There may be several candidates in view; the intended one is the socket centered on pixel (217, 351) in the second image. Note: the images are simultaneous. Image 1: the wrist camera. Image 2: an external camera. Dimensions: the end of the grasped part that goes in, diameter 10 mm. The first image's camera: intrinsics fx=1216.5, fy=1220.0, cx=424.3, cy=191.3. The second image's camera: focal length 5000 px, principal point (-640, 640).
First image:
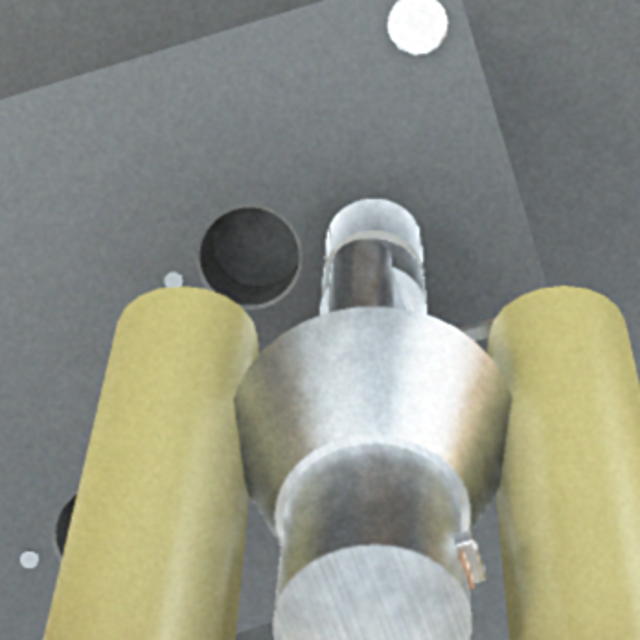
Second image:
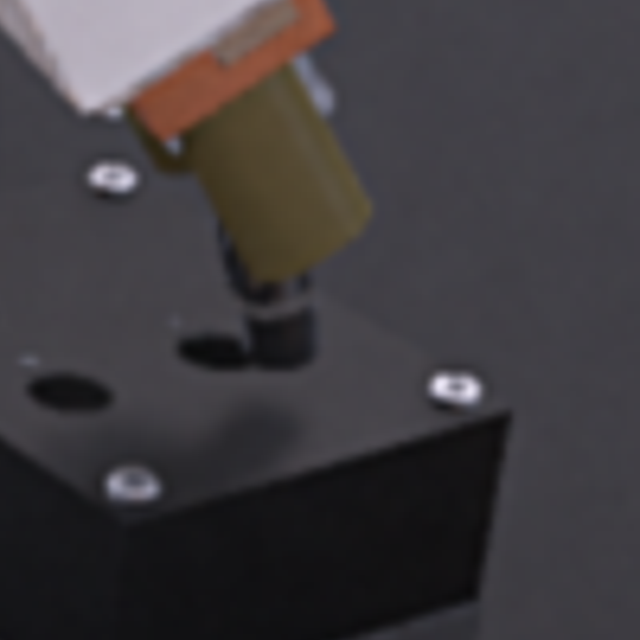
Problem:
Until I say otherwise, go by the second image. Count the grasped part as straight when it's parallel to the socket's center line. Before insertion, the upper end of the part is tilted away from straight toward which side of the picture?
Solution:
Left
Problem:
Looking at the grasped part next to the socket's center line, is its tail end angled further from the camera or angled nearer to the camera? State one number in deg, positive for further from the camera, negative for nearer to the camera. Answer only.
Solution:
-7
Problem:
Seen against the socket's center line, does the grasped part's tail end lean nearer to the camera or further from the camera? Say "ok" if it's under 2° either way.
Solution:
nearer
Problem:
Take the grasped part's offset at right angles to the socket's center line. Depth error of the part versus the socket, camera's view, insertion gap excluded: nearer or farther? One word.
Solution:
nearer
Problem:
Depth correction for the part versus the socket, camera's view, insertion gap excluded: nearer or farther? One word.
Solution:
farther
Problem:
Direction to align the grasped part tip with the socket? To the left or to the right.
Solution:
left
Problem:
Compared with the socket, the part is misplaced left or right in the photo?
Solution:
Right
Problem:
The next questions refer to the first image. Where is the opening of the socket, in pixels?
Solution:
(249, 257)
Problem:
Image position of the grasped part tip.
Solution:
(373, 240)
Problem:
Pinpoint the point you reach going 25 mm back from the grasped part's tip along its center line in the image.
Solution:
(373, 359)
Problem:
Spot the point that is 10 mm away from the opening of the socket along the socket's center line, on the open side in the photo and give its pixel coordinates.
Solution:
(240, 271)
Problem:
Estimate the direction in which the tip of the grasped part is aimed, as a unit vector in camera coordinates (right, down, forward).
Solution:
[-0.04, -0.38, 0.93]
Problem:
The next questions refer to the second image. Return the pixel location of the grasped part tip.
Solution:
(284, 352)
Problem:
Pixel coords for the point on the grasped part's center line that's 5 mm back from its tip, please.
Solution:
(279, 320)
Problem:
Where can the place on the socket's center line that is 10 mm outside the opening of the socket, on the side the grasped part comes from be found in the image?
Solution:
(227, 284)
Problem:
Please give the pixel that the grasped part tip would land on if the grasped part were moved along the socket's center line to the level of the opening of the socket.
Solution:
(277, 397)
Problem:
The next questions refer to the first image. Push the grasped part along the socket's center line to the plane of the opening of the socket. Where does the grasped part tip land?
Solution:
(372, 232)
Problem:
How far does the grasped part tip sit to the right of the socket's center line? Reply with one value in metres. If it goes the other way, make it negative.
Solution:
0.0138
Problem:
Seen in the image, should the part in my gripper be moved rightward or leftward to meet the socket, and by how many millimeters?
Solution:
Leftward, 13.8 mm
